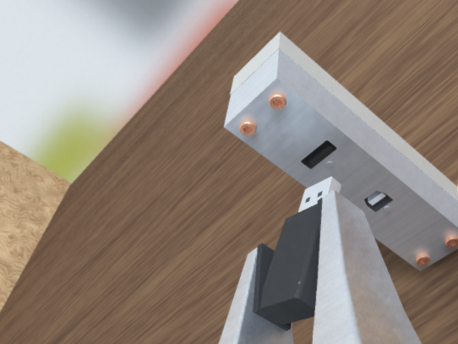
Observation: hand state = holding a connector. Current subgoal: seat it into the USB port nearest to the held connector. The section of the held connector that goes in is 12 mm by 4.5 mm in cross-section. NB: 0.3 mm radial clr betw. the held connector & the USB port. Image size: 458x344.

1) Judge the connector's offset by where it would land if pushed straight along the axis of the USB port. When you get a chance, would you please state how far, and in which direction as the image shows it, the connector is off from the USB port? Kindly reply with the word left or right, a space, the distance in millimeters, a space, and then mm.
right 0.8 mm
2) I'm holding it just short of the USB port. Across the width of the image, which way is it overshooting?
To the right.
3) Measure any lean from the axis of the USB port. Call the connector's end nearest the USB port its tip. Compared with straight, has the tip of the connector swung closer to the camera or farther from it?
closer
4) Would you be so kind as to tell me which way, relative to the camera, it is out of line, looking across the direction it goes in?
Away from the camera
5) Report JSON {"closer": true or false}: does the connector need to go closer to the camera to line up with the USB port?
{"closer": true}
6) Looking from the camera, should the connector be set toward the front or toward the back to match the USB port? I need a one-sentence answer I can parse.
It should be set toward the front.
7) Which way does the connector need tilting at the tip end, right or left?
Left
